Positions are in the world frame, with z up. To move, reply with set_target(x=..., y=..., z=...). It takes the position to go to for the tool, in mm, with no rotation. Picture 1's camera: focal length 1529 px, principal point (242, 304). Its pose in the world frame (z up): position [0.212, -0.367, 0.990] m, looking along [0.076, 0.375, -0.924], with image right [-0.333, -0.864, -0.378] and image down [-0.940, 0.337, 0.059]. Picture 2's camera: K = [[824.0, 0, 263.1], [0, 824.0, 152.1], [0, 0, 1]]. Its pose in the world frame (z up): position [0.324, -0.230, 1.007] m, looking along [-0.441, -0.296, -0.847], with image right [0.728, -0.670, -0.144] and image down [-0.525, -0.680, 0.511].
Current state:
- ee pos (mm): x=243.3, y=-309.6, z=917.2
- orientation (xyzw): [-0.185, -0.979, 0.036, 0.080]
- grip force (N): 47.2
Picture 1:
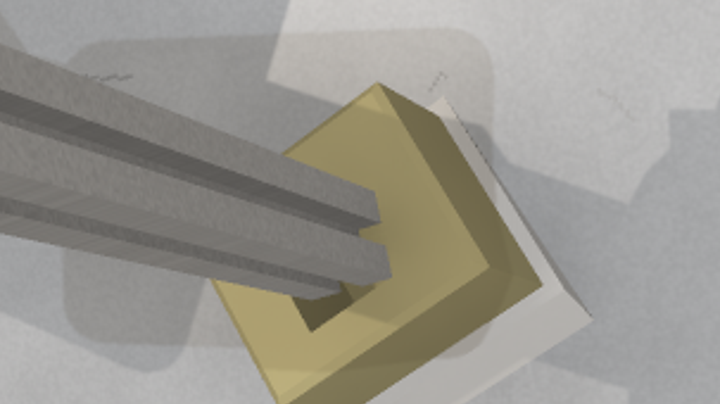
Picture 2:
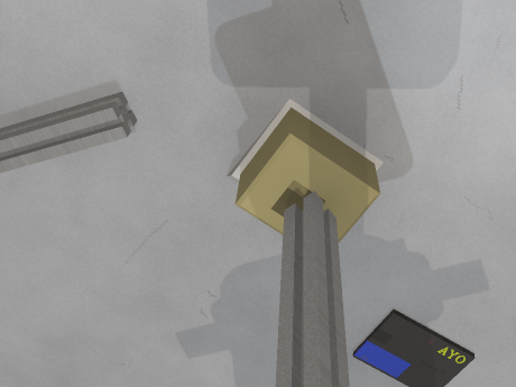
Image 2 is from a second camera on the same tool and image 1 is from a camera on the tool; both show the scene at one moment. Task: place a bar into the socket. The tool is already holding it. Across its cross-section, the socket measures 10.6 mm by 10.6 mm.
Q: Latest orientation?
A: [-0.185, -0.979, 0.036, 0.080]

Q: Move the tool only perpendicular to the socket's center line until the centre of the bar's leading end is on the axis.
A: set_target(x=242.1, y=-306.1, z=917.3)
